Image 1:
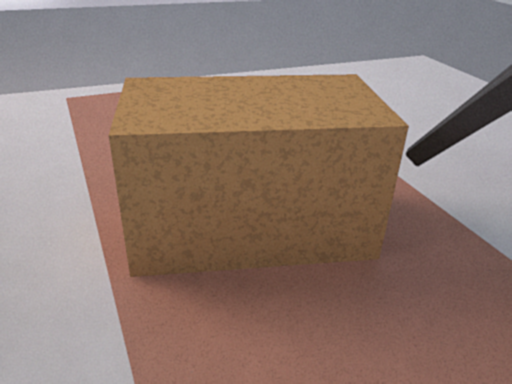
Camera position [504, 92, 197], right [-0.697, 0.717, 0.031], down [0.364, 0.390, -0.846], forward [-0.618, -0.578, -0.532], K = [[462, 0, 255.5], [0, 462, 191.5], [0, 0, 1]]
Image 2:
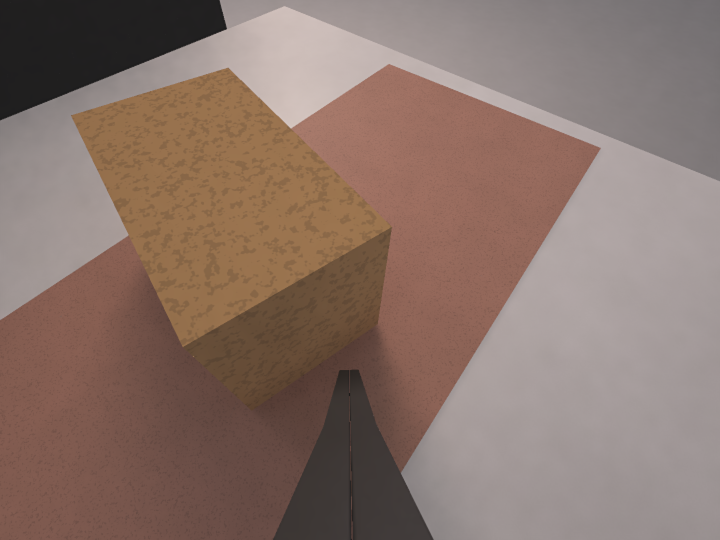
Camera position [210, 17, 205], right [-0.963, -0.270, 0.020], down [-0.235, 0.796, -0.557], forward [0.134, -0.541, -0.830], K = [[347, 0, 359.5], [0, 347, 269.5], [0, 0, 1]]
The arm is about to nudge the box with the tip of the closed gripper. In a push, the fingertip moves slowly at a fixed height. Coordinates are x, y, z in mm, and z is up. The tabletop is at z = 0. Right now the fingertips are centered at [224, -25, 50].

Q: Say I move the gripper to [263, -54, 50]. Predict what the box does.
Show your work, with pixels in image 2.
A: The push goes from [349, 383] to [292, 304].
In image 2, it goes mostly up.
The center of mass is at [239, 229].
The push's line passes through the center of mass.
Pushing up, through the center of mass, slides it with almost no turn.
Answer: It slides along with almost no turn.

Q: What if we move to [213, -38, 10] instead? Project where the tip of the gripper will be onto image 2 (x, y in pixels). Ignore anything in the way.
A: [375, 386]

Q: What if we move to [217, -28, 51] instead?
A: [366, 379]

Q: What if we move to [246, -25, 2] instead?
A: [311, 396]

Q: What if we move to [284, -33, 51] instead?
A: [232, 329]

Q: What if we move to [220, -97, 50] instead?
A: [392, 258]

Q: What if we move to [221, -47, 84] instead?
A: [372, 305]

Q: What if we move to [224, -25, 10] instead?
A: [349, 404]
